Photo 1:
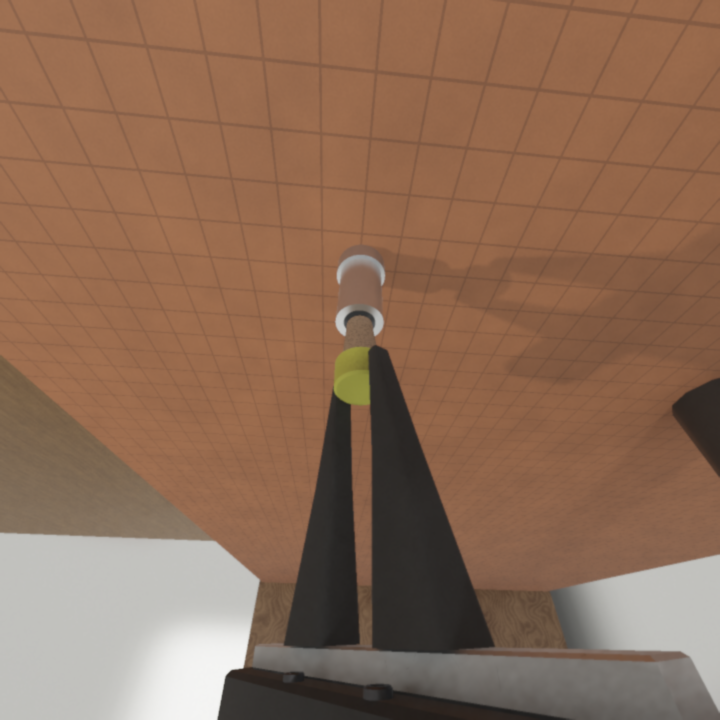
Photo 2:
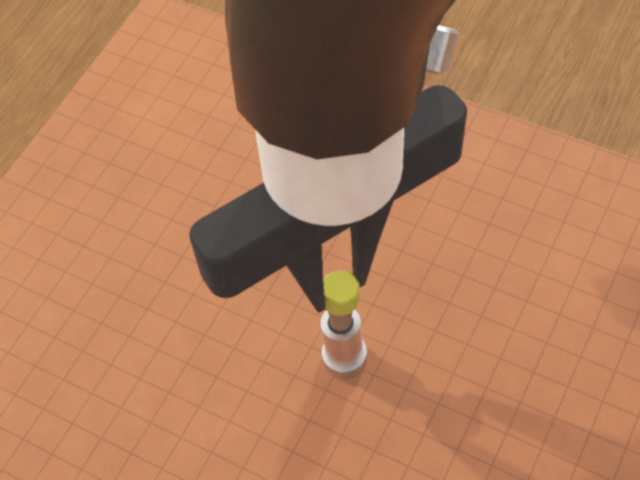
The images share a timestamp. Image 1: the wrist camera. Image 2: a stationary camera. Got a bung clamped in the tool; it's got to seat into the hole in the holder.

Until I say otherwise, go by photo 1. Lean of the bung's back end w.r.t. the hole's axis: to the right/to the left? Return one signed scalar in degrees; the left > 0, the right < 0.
-2

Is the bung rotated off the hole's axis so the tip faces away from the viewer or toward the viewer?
Away

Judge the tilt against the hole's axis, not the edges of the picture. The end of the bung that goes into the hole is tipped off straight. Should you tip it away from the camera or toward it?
toward

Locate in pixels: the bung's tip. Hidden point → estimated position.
[359, 326]

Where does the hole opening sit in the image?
[359, 323]

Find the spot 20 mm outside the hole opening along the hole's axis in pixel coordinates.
[358, 354]

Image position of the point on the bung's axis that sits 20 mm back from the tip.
[360, 356]

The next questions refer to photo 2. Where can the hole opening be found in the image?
[340, 322]

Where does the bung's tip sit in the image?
[340, 320]

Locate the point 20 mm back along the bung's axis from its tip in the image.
[340, 303]

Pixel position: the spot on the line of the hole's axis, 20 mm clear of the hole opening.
[338, 306]

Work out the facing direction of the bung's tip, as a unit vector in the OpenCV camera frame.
[0.02, 0.54, 0.84]

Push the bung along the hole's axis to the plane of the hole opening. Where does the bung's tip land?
[340, 322]

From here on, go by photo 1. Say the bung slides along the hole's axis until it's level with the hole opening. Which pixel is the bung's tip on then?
[359, 323]
